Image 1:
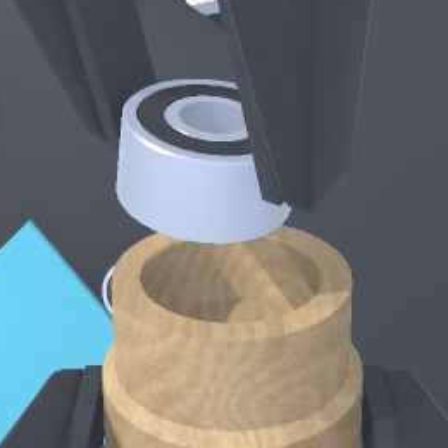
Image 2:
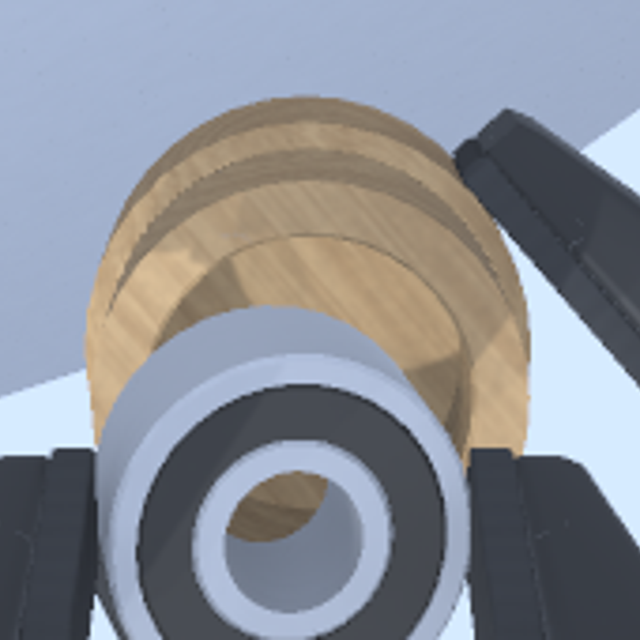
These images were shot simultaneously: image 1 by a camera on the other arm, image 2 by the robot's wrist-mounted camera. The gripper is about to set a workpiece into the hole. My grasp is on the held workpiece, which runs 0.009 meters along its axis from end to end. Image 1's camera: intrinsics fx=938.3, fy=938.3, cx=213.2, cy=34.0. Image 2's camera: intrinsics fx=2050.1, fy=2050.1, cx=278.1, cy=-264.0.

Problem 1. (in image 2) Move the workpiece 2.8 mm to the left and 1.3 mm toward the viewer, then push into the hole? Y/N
No. That move goes the wrong way. Tilt the workpiece's rear end 9.9° to the left, pivoting on its leading end. Shift the workpiece 2.8 mm to the right and 1.3 mm toward the viewer. Then push it straight in.
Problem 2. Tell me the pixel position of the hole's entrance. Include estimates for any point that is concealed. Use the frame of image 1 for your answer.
(231, 272)
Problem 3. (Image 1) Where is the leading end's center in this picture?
(204, 191)
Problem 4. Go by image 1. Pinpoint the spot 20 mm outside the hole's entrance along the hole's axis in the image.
(230, 105)
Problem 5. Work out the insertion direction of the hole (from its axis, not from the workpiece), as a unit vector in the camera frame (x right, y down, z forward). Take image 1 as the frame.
[0.01, 0.97, 0.25]
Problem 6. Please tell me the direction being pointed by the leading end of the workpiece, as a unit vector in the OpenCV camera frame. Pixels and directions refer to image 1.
[-0.11, 0.92, 0.37]
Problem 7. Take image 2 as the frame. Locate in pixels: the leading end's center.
(264, 477)
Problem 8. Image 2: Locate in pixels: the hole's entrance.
(310, 400)
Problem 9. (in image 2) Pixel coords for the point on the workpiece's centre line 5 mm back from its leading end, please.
(279, 510)
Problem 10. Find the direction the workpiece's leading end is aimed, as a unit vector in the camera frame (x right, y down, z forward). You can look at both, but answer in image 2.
[-0.17, -0.01, 0.99]
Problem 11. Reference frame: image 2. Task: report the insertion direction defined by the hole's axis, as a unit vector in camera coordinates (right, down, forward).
[0.00, 0.01, 1.00]
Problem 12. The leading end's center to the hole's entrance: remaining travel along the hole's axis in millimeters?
9.6 mm
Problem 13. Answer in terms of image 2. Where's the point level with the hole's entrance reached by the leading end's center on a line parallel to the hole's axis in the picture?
(265, 422)
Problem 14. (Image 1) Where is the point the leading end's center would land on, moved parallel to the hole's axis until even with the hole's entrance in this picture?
(205, 269)
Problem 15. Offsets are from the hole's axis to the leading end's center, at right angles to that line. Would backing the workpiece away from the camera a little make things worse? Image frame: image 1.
Yes
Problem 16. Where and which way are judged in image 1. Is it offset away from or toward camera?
Away
